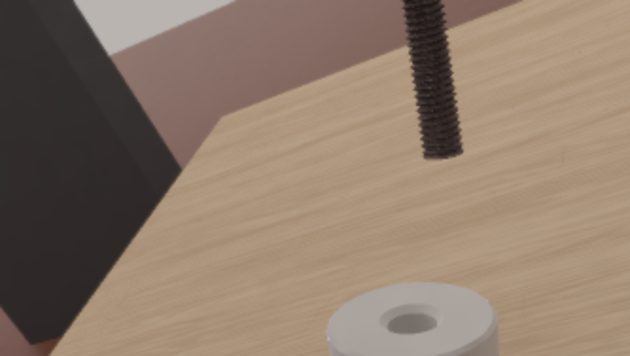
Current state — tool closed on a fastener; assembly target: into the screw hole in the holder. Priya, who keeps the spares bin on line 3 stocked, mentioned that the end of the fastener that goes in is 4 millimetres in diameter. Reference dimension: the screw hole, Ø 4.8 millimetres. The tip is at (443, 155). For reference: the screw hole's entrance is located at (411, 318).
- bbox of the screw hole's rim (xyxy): [386, 306, 436, 330]
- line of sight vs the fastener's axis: 79°
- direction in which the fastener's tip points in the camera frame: [0.14, 0.90, 0.41]
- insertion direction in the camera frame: [0.08, 0.83, 0.55]
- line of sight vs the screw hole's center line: 63°
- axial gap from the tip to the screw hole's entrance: 13.7 mm
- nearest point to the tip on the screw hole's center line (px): (398, 181)
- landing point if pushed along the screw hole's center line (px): (453, 288)
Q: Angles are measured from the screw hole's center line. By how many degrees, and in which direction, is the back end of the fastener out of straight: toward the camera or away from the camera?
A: 9°, away from the camera
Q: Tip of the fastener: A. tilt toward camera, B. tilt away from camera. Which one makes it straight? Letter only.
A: B
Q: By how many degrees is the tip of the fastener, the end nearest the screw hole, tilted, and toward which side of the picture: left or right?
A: 3° to the right
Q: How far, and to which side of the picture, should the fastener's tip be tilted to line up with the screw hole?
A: 3° to the left
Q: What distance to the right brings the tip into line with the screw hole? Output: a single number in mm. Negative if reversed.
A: -4.3
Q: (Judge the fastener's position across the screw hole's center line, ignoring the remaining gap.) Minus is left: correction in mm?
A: -4.3 mm
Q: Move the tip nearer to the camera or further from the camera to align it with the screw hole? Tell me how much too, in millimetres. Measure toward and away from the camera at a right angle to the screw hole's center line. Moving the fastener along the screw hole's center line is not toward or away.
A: nearer, 5.5 mm
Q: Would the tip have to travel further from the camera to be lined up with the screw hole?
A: no
